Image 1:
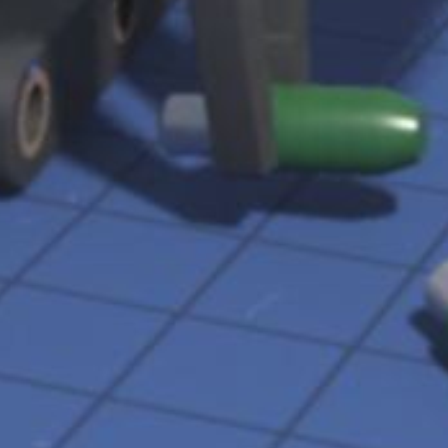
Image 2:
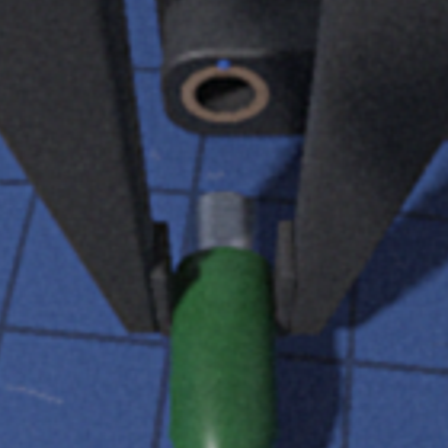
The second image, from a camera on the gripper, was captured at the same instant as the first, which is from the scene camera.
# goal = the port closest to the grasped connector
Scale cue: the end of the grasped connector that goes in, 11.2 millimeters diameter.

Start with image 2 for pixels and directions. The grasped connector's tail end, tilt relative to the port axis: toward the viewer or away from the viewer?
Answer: Toward

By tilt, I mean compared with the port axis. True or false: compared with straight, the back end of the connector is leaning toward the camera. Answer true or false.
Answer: true

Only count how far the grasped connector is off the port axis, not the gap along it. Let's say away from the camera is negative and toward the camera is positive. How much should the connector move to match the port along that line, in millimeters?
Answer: -1 mm

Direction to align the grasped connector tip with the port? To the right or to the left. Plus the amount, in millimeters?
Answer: 0 mm
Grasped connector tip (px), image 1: [163, 124]
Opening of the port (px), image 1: [33, 113]
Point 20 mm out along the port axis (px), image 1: [137, 126]
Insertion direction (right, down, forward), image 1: [-0.96, -0.10, 0.26]
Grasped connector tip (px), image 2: [224, 204]
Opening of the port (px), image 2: [224, 95]
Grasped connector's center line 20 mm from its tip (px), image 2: [224, 307]
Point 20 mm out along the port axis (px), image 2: [224, 182]
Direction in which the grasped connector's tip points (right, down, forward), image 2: [0.00, -0.90, 0.44]
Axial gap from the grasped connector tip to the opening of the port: 25 mm
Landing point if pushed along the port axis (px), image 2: [224, 91]
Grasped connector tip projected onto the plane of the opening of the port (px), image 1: [33, 109]

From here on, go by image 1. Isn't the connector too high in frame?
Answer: Yes
